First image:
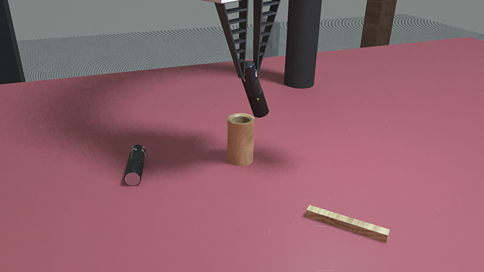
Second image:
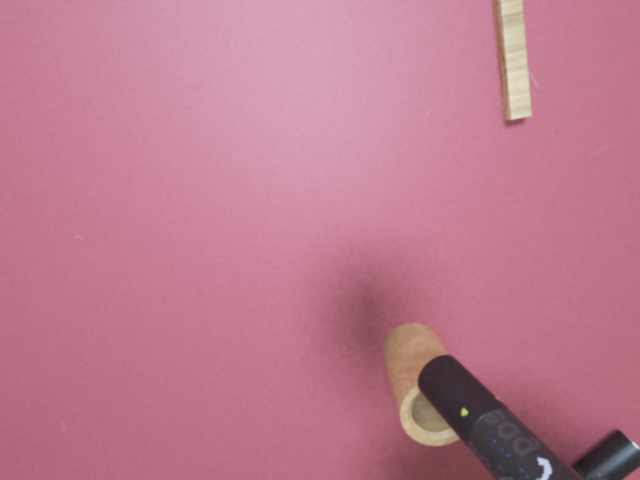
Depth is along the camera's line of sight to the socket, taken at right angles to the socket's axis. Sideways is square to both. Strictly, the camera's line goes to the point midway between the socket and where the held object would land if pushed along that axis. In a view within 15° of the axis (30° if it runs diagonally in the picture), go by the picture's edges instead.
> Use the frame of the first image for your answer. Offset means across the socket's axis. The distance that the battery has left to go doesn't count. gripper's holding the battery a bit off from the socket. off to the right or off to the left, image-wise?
to the right
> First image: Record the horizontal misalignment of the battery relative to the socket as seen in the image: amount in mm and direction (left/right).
18.1 mm right
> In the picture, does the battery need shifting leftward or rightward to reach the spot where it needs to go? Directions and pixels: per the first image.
It needs shifting leftward.
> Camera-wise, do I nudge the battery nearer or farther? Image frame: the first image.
farther
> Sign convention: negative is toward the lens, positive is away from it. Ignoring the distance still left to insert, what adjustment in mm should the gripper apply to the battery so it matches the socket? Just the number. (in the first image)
8.7
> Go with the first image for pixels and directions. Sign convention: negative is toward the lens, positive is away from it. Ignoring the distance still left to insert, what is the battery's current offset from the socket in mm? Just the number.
-8.7
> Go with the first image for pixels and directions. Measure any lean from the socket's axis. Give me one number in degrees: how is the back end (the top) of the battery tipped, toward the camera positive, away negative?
+12°
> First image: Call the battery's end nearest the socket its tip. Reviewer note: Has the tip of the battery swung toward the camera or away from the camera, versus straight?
The tip has swung 12° away from the camera.
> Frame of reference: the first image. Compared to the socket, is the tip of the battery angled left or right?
Right.
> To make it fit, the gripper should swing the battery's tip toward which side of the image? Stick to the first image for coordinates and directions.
Left
